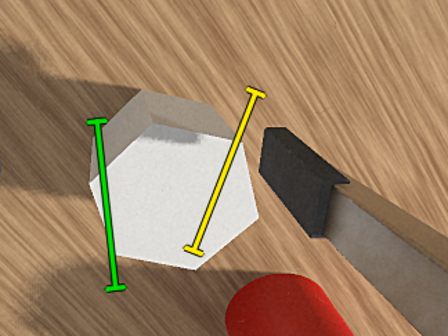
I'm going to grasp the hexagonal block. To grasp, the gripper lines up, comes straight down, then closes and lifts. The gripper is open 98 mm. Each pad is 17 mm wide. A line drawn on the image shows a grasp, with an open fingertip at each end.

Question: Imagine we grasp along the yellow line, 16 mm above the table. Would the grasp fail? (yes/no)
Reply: yes
